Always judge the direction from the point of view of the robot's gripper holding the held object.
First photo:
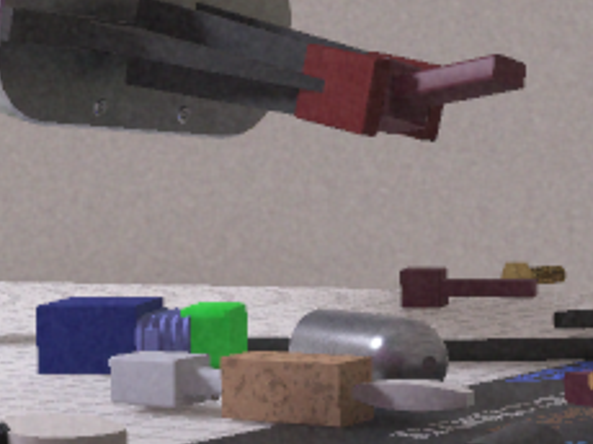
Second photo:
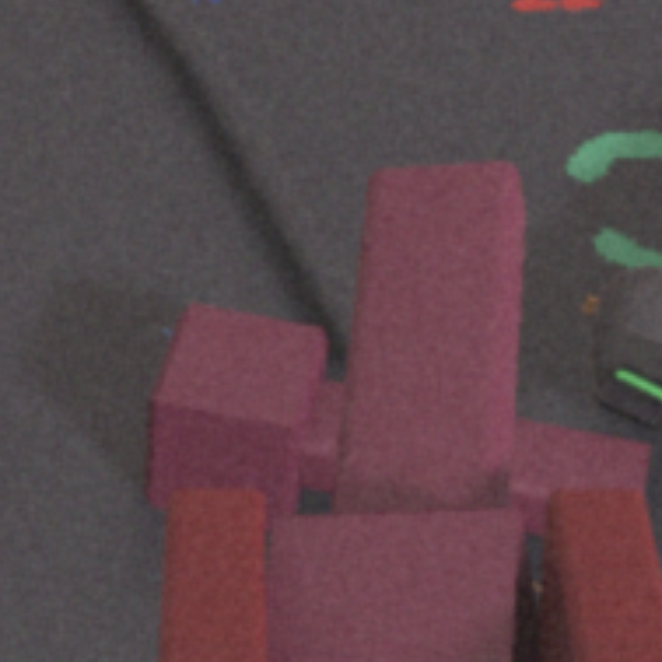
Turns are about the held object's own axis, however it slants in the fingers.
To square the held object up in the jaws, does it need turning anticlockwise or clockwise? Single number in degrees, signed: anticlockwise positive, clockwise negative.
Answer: -10.9
